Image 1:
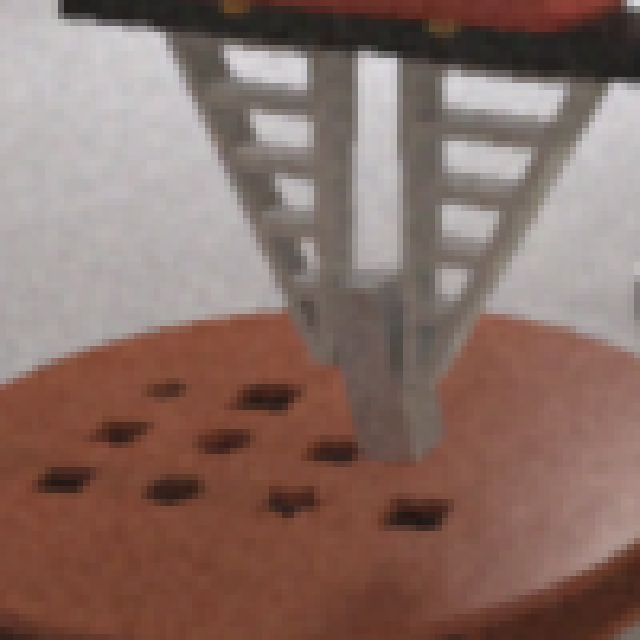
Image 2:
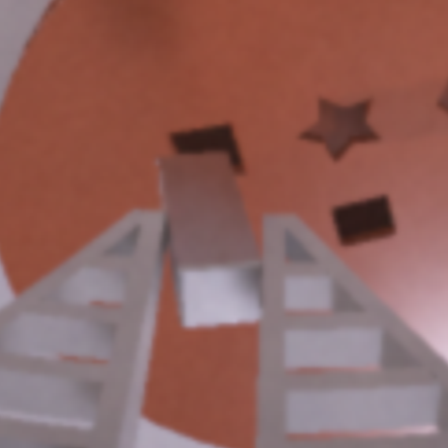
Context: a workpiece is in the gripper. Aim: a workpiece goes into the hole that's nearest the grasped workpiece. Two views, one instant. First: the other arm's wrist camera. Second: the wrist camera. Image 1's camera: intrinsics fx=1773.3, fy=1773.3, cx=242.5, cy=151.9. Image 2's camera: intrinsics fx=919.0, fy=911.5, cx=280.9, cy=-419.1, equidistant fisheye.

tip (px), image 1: (405, 450)
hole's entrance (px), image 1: (414, 513)
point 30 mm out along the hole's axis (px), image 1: (399, 333)
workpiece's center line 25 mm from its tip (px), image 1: (368, 298)
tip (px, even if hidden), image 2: (193, 179)
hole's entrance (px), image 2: (207, 154)
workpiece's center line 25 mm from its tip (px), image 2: (217, 280)
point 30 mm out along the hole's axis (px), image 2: (206, 275)
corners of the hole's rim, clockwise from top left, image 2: (167, 134), (231, 124), (245, 172), (183, 183)
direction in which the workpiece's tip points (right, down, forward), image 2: [-0.20, 0.11, 0.97]
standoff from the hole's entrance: 12.7 mm
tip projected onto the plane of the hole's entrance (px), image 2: (194, 134)
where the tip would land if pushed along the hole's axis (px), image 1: (411, 525)
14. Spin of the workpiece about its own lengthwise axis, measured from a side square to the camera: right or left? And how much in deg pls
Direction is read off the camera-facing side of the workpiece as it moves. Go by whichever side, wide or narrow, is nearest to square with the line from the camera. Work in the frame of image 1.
Unclear from this view: probably between 70.0° left and 22.0° left. A closer look or another angle would help.
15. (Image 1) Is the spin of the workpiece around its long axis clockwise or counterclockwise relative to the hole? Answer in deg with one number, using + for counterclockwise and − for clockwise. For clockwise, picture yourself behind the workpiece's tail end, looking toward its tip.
-11.9
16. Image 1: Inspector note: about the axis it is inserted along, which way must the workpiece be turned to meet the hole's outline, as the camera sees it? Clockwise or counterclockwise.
counterclockwise
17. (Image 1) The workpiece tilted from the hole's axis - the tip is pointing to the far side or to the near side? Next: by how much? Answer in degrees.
near side, 0.5°
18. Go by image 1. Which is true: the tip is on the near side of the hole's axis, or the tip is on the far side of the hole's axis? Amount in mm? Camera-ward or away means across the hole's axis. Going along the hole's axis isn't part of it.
near side, 4.2 mm
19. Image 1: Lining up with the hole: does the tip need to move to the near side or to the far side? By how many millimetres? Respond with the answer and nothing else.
far side, 4.2 mm
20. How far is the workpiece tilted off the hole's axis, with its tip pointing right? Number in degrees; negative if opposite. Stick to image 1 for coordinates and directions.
+8.5
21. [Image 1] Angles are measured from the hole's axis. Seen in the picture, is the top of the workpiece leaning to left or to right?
left
